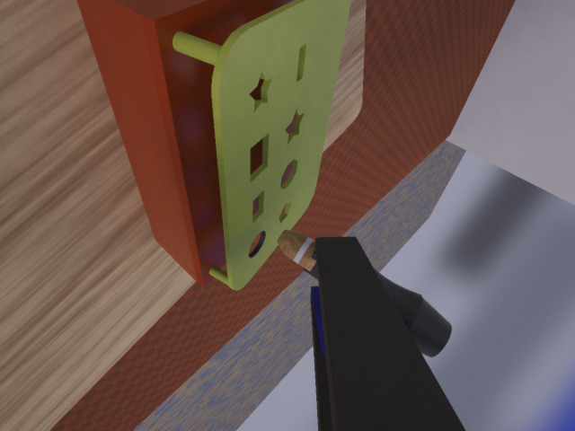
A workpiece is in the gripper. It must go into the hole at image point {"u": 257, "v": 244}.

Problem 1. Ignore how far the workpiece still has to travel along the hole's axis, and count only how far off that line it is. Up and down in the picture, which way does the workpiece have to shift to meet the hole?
Down
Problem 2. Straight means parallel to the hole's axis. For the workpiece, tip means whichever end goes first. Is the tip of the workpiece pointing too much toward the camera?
Yes
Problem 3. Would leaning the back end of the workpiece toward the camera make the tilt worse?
No
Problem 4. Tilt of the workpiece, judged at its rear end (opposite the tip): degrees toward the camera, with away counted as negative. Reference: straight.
-9.6°
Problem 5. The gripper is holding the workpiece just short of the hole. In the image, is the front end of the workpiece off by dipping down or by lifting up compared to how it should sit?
up
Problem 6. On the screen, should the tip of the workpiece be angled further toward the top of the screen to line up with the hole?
No
